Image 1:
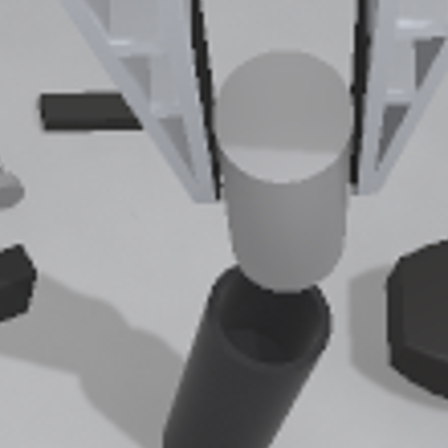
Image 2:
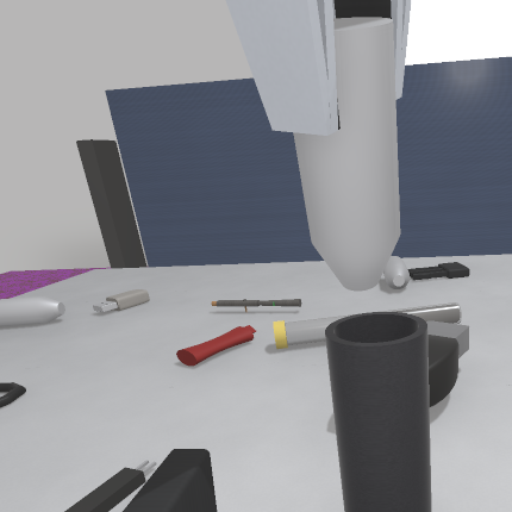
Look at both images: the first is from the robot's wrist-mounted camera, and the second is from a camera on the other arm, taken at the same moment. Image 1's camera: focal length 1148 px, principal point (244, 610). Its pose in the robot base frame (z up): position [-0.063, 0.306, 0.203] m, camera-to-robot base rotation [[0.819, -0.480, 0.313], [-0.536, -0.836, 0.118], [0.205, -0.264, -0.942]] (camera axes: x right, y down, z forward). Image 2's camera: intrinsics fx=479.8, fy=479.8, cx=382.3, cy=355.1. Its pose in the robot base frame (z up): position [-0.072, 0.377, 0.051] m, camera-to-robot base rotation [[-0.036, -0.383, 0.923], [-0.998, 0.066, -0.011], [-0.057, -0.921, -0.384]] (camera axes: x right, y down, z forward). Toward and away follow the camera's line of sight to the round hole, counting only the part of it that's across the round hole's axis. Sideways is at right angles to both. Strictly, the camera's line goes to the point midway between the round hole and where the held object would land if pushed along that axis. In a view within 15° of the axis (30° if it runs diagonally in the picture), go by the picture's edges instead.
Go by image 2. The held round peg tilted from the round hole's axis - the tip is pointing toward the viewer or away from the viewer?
Away
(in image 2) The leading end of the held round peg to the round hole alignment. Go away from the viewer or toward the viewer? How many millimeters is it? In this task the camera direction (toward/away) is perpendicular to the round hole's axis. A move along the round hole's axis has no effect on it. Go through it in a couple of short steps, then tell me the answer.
Image 2: tip at (360, 280), round hole at (376, 327)
Image 1: tip at (288, 265), round hole at (270, 315)
Let g be the gap along the axis, d the offset away from image 2's camera, and s the offset to the right in image 2
s ≈ -2.9 mm
In image 2 it looks 11.1 mm out along the axis: 0.94 g + 0.33 d = 11.1
In image 1 it looks -0.6 mm across the axis (right is positive): 0.57 d + 0.82 s = -0.6
Solving: g = 10.7 mm, d = 3.1 mm
=> 3.1 mm toward
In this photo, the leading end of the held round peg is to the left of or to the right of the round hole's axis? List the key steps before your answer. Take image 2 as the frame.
Tip at (360, 280), round hole at (376, 327)
Gap along the axis ≈ 10.7 mm
Pushed straight in, it lands at (363, 323)
Its miss has a component of 12.2 px to the left
Scale that way ≈ 4.15 px/mm
Offset = 12.2 / 4.15 = 2.9 mm
=> Left
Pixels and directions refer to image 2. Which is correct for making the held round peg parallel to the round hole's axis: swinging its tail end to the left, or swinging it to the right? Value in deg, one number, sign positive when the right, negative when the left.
1
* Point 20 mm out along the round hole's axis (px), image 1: (296, 257)
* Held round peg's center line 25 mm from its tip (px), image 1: (286, 201)
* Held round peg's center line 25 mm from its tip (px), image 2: (349, 174)
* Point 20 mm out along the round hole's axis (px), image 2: (370, 242)
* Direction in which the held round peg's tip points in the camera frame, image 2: [0.06, 0.77, 0.64]
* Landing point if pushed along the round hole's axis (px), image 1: (275, 296)
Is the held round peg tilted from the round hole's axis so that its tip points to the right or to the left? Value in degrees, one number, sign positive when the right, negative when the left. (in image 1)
10
